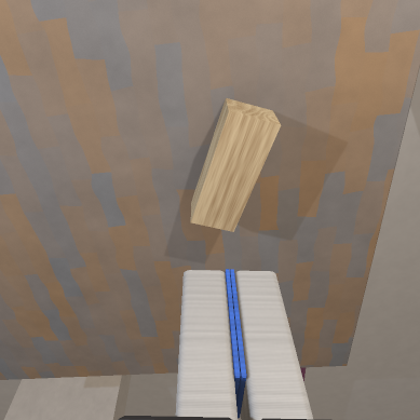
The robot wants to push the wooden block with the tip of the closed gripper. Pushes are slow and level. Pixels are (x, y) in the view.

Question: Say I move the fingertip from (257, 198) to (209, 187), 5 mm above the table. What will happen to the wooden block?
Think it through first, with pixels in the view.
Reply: In the view, it goes mostly left.
The center of mass is at (230, 169). Projected to the push's height, it's at (228, 162).
The push's line passes below the center of mass.
Pushing left, below the center of mass, turns it clockwise.
Answer: It slides, and turns clockwise by about 35° (seen from above).
